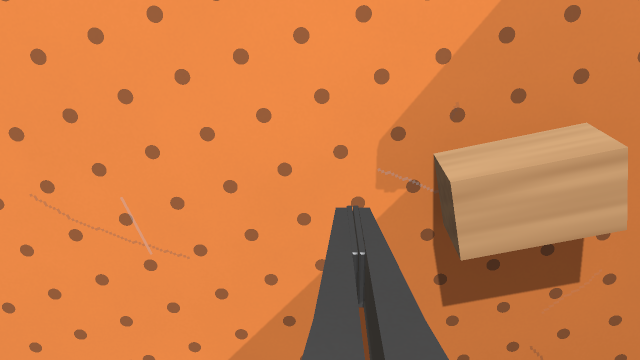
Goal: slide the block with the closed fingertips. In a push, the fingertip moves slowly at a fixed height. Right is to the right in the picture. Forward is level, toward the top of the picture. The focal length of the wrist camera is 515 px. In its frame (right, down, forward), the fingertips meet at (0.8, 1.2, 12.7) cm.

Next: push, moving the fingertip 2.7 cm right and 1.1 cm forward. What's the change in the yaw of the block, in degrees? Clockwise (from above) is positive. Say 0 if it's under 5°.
13
